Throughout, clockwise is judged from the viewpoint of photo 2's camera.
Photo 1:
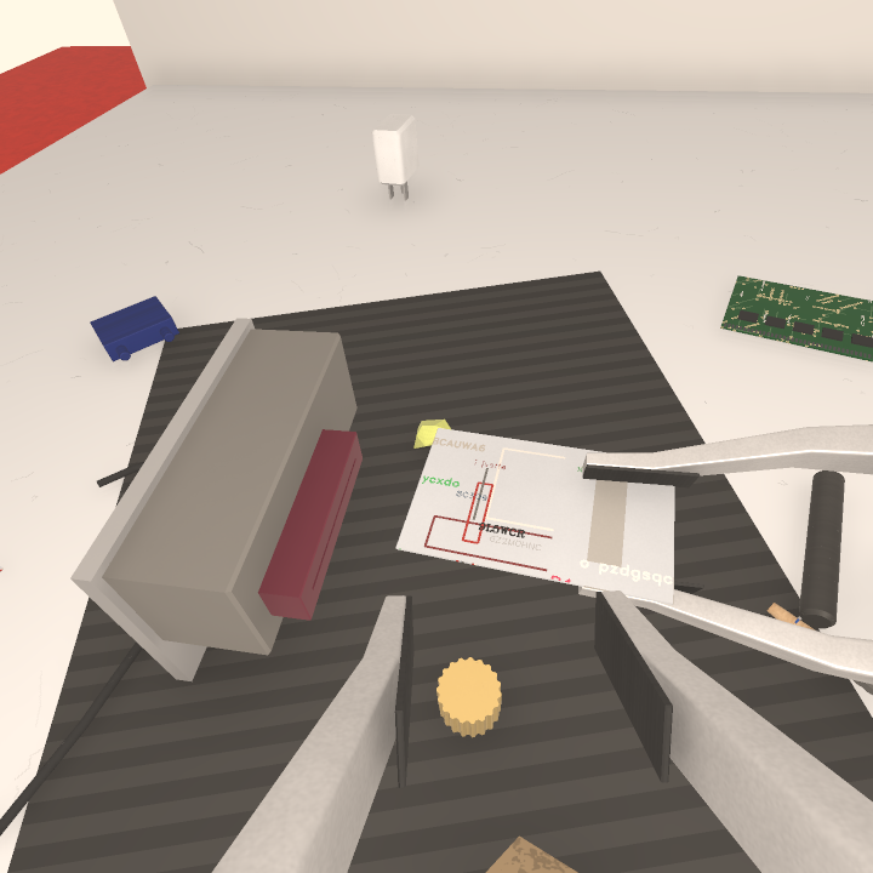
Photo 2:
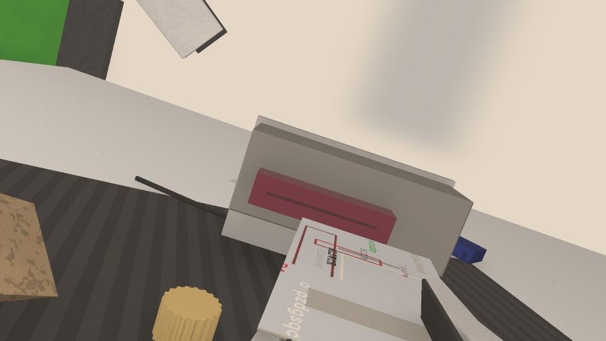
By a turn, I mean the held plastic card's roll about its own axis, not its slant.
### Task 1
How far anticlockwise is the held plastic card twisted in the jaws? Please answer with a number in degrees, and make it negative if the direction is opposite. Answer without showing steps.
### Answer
-18.7

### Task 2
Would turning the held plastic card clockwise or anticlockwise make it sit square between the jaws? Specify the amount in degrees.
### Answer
anticlockwise, 18.7°
